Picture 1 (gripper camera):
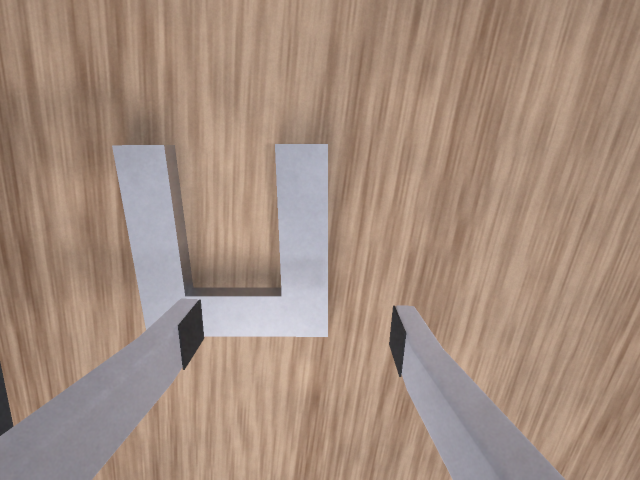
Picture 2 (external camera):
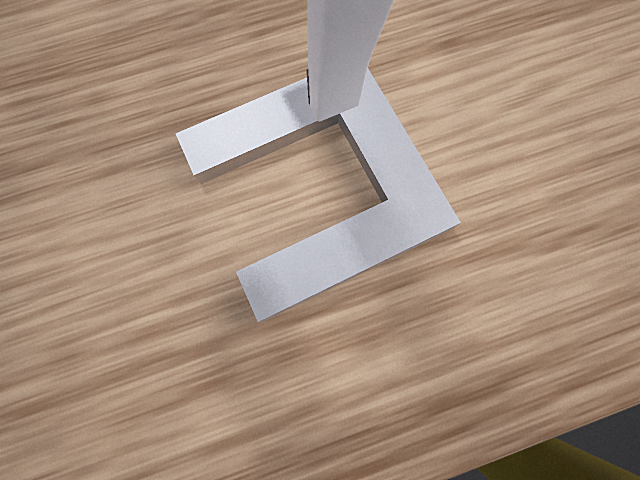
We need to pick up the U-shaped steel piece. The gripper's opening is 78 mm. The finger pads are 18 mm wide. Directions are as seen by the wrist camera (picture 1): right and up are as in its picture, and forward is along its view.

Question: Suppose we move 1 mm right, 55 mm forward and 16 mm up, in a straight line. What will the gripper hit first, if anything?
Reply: Nothing
